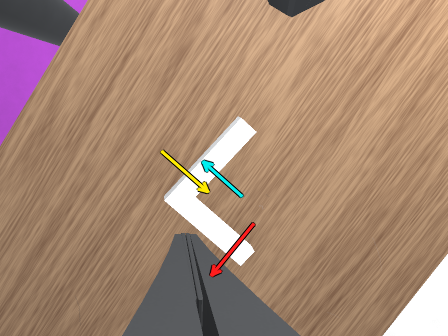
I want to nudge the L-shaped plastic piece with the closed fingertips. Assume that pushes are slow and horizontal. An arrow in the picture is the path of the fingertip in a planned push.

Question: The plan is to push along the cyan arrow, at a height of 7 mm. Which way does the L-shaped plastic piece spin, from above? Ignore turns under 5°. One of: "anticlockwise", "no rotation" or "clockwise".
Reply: anticlockwise
